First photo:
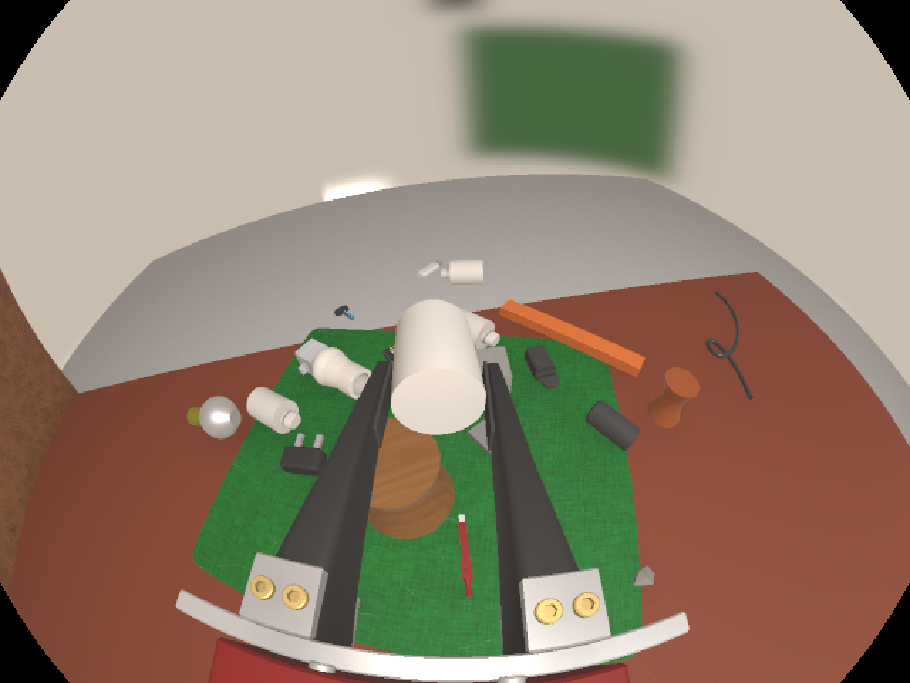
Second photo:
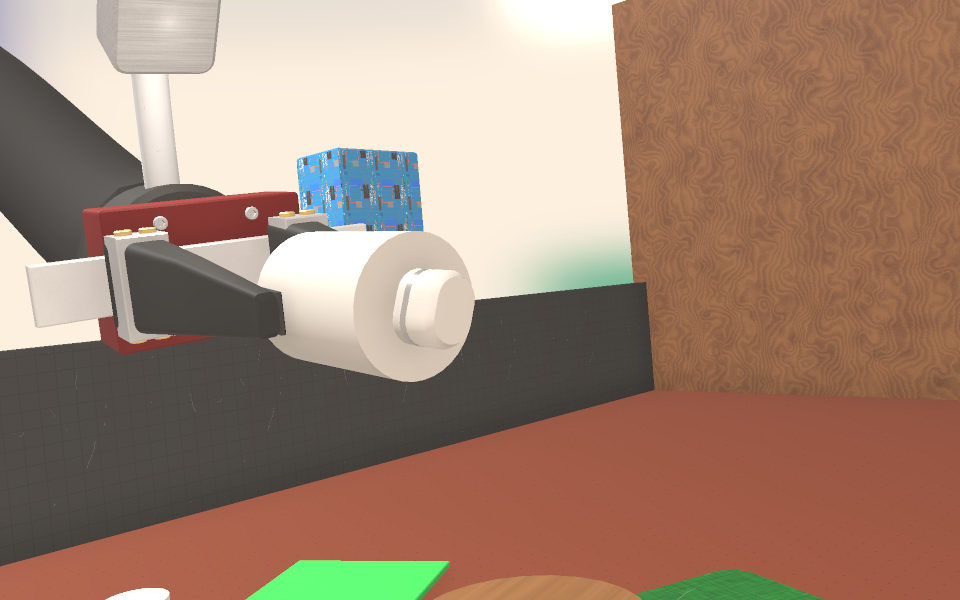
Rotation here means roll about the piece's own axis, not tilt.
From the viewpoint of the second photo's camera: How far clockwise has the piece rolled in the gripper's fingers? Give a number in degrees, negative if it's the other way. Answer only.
20

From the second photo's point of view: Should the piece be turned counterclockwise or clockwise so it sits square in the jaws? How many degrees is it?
counterclockwise, 20°

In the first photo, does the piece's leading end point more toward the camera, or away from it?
away

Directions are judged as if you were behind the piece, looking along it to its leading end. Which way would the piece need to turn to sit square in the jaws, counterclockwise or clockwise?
clockwise
